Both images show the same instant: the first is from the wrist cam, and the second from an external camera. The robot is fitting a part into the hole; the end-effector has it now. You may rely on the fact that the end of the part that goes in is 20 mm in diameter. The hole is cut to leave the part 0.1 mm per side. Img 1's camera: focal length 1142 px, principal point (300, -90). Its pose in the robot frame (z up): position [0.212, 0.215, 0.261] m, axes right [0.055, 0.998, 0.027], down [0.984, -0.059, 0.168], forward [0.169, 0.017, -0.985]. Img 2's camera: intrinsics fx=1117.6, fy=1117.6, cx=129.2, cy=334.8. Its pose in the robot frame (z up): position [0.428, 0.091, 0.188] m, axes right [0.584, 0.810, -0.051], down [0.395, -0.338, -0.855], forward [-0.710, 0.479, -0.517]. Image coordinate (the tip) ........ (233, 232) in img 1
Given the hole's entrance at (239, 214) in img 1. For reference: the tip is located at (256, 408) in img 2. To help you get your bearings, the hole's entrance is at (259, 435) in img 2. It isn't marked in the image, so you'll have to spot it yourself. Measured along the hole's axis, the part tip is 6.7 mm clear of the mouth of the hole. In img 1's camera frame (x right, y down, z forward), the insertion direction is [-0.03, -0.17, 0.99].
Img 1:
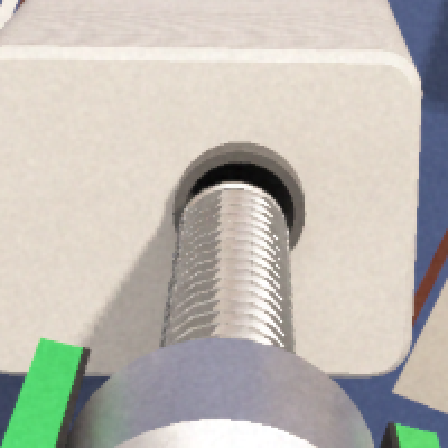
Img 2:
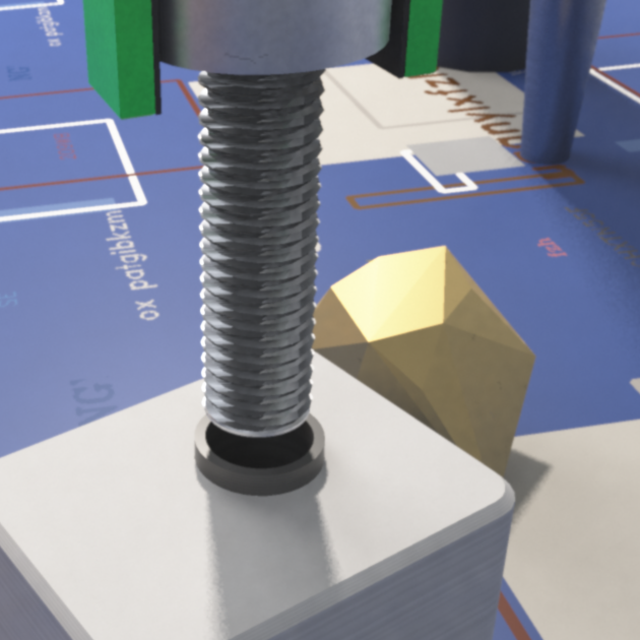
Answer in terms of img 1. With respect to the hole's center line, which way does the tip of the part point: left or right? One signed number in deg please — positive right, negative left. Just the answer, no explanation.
-0.4

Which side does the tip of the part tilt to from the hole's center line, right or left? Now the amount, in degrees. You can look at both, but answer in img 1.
0.4° left
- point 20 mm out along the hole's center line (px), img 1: (236, 266)
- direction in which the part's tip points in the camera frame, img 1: [-0.03, -0.16, 0.99]
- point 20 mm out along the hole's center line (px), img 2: (260, 343)
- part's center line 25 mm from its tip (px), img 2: (258, 287)
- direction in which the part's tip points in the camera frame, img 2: [0.05, 0.86, 0.51]
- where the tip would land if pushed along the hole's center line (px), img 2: (256, 437)
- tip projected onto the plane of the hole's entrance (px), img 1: (234, 216)

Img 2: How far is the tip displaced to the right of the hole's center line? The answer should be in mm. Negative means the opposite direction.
-0.5
